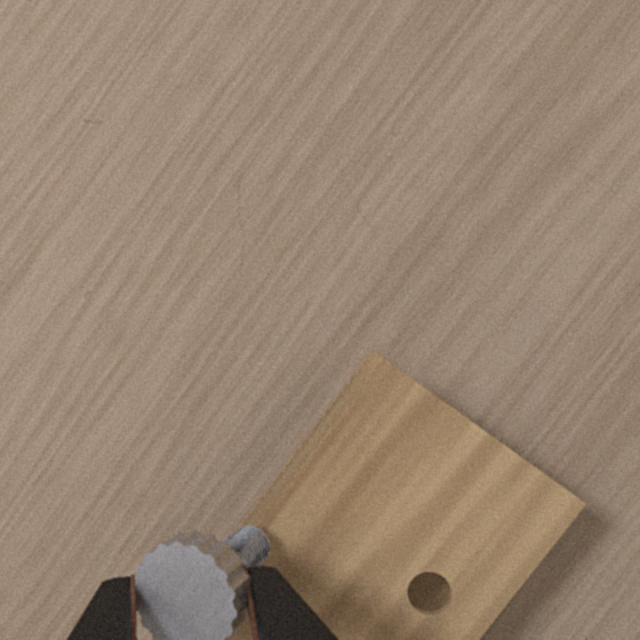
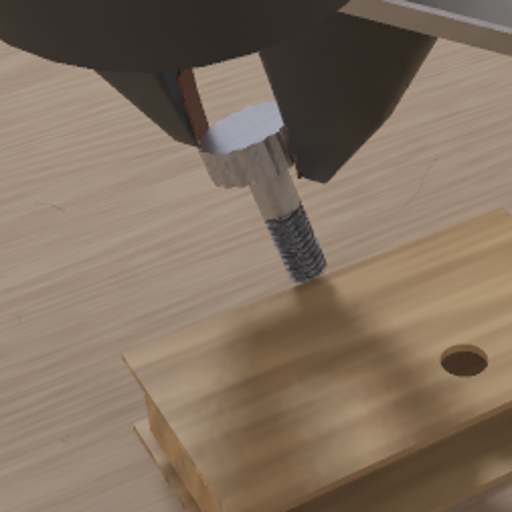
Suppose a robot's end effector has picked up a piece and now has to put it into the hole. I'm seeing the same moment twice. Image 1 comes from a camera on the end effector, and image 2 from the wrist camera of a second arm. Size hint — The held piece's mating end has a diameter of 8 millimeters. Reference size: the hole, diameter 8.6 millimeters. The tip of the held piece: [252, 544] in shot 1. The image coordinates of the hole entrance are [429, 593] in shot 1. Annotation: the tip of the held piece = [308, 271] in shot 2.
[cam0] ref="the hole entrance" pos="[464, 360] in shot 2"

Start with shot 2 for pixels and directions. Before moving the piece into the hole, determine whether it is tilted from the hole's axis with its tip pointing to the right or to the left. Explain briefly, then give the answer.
Tip at [308, 271]
30 mm back along its center line: [250, 135]
If it were straight, that would be at [300, 138]
The difference has a component of 52.4 px to the left
At about 5.58 px/mm, that's 52.4 / 5.58 = 9.4 mm
Its back end leans asin(9.4 / 30) = 18° that way, so its tip points to the right
Final answer: right
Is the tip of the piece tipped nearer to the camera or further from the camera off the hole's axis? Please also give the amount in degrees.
nearer, 8 degrees
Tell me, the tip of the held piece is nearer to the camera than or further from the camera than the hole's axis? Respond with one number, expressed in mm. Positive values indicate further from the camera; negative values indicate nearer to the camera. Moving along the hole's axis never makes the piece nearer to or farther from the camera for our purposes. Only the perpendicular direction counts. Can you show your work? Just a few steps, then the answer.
Shot 2: tip at [308, 271], hole at [464, 360]
Shot 1: tip at [252, 544], hole at [429, 593]
Let g be the gap along the axis, d the offset away from shot 2's camera, and s the offset to the right in shot 2
s ≈ -28.1 mm
In shot 2 it looks 15.7 mm out along the axis: 0.74 g + 0.67 d + 0.05 s = 15.7
In shot 1 it looks -20.9 mm out along the axis: 0.38 g - 0.92 d + 0.04 s = -20.9
Solving: g = 2.7 mm, d = 22.6 mm
Final answer: 22.6
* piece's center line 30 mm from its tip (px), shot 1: [187, 596]
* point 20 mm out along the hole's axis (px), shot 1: [451, 637]
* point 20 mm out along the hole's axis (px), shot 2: [465, 270]
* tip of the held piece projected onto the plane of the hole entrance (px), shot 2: [309, 283]
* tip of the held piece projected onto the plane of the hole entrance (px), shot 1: [252, 539]
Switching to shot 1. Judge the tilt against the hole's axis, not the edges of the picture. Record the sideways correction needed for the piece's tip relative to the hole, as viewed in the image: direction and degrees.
Left, 19°
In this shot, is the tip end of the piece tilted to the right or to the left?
It's tilted to the right.
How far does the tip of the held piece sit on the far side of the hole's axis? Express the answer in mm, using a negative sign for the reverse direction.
-17.2
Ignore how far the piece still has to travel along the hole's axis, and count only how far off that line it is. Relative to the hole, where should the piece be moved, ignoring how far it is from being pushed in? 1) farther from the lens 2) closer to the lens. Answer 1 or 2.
1
